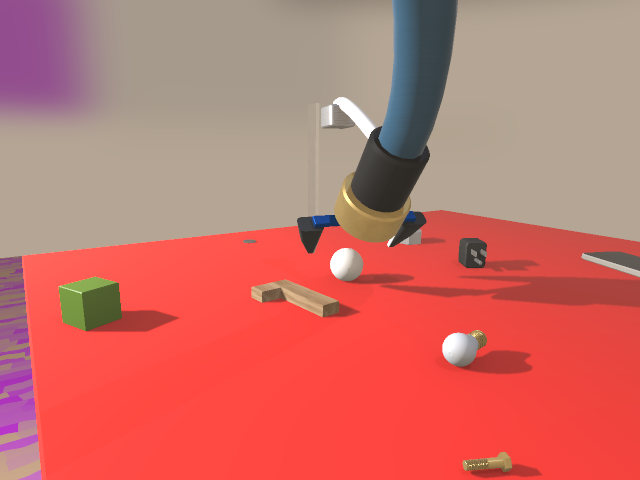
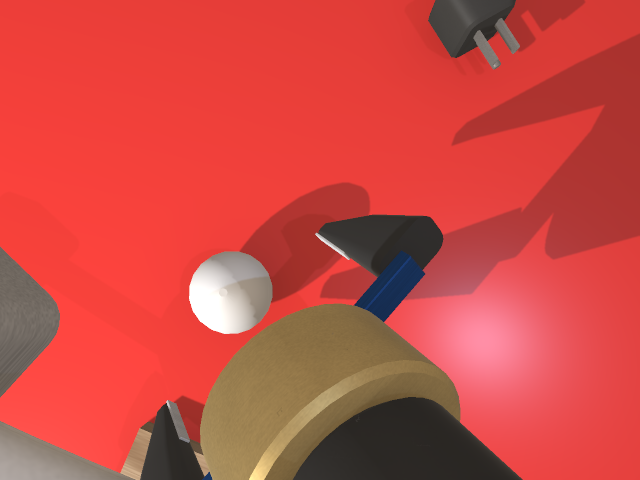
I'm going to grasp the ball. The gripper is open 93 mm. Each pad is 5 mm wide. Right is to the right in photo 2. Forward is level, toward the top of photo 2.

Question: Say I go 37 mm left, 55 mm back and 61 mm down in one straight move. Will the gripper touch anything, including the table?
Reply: Yes
